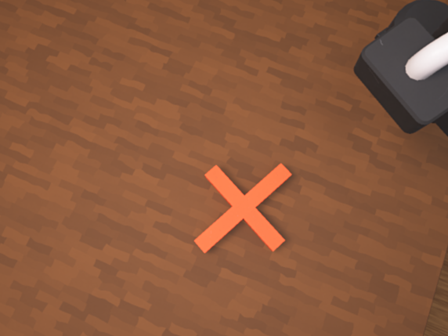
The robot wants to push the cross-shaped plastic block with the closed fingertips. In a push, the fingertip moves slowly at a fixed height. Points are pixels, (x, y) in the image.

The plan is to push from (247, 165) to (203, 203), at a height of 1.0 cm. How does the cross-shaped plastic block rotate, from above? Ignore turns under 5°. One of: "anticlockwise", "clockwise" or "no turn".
anticlockwise
